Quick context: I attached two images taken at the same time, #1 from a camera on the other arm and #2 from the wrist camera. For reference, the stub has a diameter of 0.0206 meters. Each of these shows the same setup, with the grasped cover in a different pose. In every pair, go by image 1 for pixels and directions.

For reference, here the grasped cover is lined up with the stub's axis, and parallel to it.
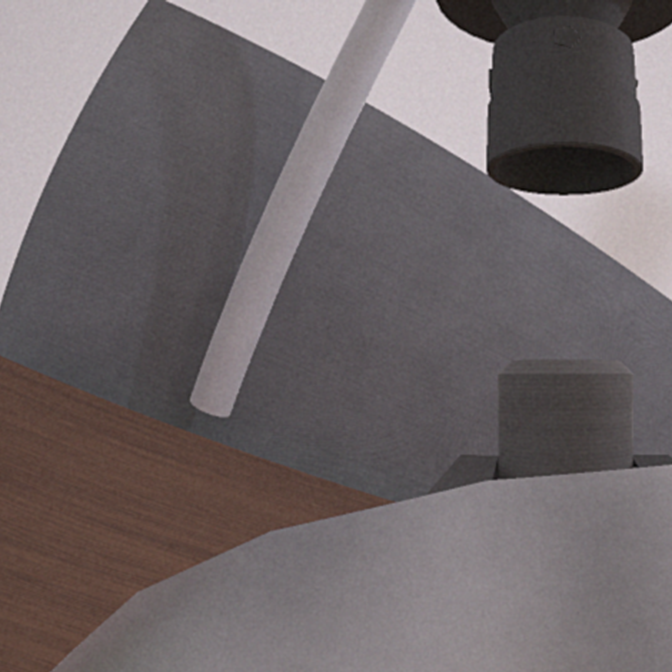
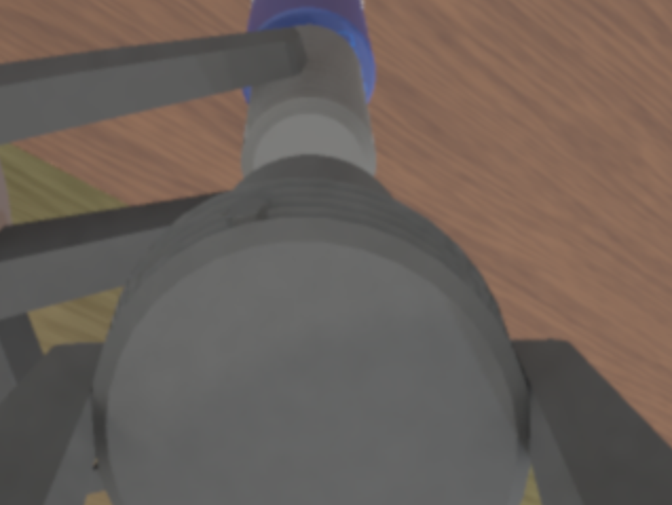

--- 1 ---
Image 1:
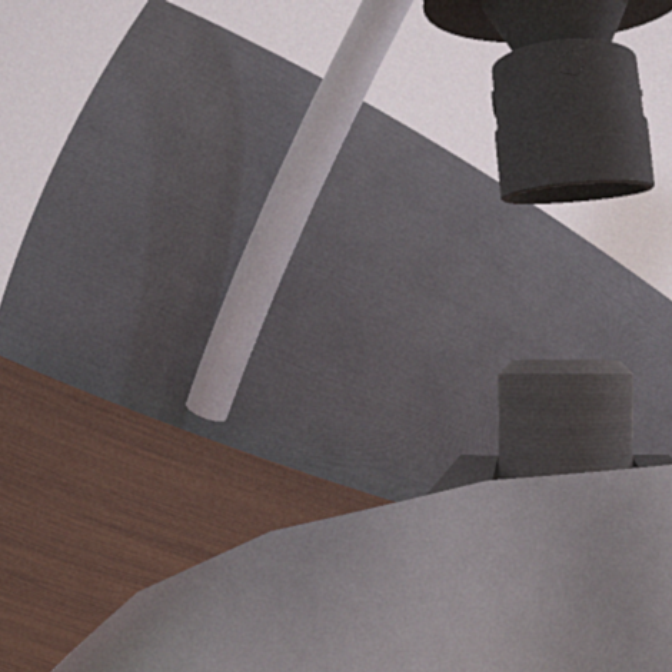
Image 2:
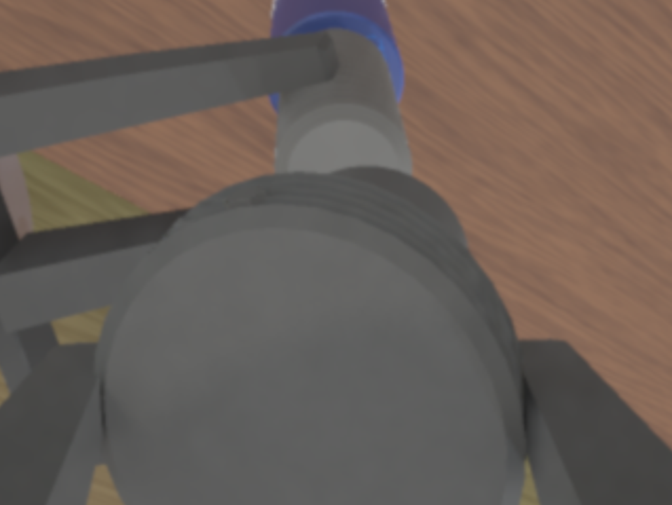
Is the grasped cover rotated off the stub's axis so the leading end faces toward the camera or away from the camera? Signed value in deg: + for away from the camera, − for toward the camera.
11
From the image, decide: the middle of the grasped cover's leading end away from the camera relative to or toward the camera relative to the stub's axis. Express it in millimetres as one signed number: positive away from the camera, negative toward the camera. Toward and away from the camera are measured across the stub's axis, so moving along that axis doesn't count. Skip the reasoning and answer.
2.4
